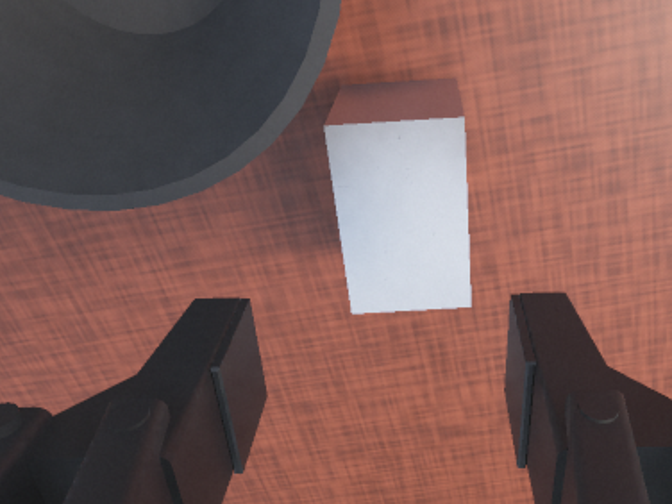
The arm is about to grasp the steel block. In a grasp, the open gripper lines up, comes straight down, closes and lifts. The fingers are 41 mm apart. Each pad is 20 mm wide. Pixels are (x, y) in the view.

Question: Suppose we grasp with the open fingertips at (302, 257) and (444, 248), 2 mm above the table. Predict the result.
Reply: A finger hits the steel block on the way in.
